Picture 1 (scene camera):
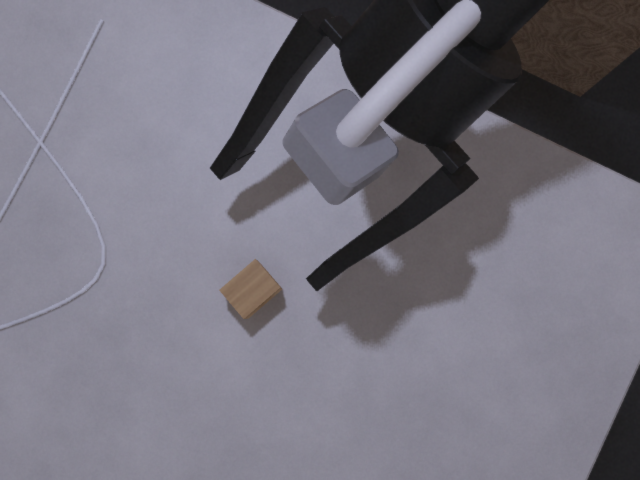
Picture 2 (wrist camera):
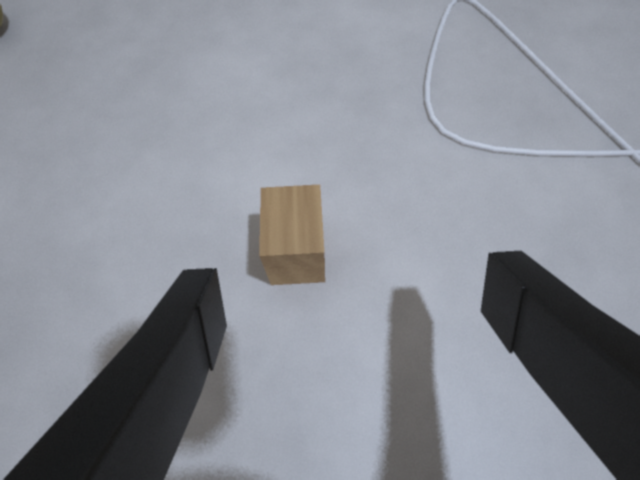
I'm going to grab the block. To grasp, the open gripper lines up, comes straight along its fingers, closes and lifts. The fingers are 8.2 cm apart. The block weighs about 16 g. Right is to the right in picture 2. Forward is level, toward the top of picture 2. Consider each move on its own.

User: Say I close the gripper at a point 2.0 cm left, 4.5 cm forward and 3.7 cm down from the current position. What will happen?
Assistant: It's held firmly, and lifts cleanly.

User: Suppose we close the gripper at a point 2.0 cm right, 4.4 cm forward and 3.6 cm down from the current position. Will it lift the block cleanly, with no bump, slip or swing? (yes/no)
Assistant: no

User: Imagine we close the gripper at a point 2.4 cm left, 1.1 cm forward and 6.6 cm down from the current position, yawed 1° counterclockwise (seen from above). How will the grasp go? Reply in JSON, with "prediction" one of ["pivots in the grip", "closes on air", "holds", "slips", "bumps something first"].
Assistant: {"prediction": "bumps something first"}

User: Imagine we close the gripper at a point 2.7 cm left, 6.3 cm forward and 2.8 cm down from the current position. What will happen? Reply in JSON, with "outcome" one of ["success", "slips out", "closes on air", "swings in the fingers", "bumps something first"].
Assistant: {"outcome": "success"}

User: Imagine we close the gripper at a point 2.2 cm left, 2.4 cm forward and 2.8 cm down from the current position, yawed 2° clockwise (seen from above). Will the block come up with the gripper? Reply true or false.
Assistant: true

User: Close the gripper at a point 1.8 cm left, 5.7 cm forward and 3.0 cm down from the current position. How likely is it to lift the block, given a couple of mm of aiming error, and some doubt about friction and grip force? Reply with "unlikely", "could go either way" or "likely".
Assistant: likely

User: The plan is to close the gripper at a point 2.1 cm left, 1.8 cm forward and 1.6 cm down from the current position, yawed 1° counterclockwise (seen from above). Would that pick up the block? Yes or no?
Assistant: No

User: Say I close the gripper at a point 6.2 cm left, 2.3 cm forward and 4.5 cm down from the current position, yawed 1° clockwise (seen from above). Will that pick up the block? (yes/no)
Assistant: no

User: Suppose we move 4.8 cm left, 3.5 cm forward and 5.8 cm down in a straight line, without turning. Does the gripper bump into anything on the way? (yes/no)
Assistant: yes

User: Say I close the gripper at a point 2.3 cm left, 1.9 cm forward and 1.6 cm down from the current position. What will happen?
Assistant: The fingers miss it, and close on air.
